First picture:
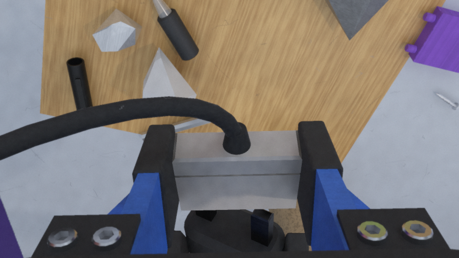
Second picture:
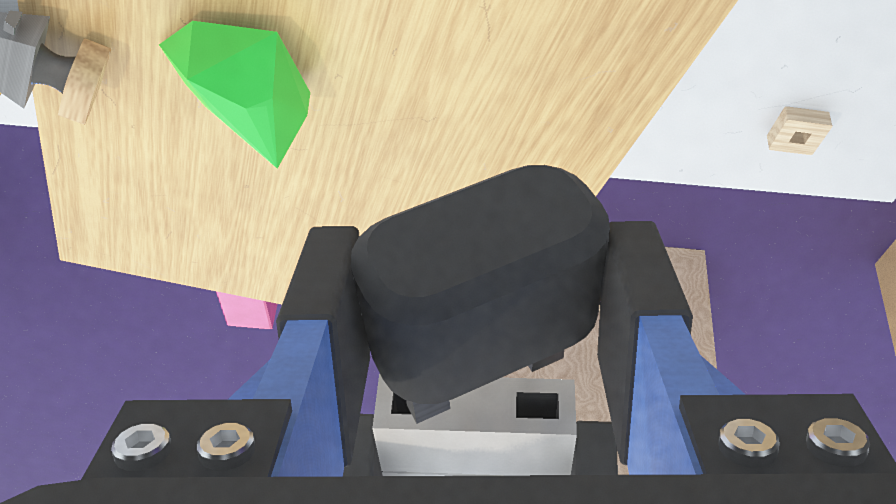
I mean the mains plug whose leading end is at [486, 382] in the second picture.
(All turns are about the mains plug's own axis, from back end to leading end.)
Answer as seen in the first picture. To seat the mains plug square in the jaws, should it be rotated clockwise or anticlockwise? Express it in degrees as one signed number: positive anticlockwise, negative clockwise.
+26
